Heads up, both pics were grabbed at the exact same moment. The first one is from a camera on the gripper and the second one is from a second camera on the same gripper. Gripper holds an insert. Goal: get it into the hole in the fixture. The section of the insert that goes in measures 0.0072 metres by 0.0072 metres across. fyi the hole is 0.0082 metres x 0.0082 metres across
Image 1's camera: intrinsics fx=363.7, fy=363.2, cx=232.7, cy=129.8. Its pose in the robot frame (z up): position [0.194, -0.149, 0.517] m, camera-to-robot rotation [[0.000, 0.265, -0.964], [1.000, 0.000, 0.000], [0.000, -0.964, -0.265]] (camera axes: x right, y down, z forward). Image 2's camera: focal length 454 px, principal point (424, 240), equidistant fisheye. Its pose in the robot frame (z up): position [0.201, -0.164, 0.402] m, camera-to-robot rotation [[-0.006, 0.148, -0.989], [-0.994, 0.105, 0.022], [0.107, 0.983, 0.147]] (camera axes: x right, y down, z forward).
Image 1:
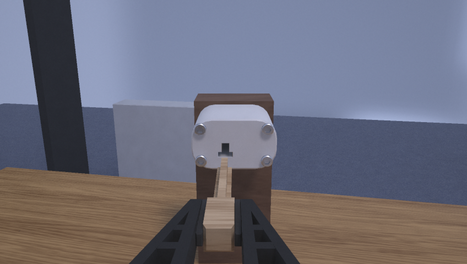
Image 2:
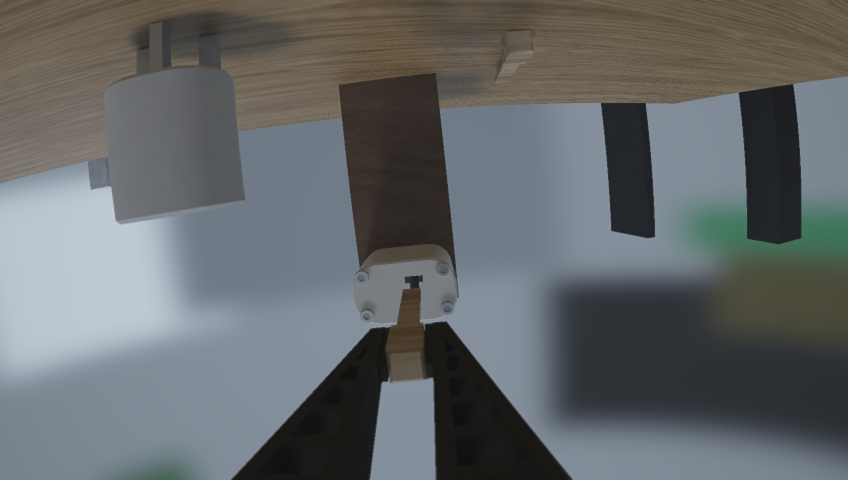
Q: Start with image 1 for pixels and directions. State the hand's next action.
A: It's lined up and straight, so push it straight in.

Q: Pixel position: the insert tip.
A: (224, 164)

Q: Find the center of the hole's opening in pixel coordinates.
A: (225, 150)

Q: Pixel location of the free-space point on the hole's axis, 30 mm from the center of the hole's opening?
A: (223, 170)

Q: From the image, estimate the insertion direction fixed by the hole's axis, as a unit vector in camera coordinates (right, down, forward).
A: [0.00, -0.27, 0.96]

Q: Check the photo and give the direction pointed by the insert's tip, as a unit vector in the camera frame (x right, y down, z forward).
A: [0.01, -0.27, 0.96]

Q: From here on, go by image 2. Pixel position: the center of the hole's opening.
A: (414, 284)

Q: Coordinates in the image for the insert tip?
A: (412, 296)

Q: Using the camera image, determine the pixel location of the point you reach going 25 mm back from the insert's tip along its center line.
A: (410, 315)

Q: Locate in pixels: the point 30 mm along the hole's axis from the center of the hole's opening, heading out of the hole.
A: (412, 303)

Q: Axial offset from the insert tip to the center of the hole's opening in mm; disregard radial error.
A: 21.4 mm

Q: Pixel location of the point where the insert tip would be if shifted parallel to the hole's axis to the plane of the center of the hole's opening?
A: (414, 284)

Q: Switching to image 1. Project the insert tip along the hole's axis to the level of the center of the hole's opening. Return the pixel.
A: (225, 150)
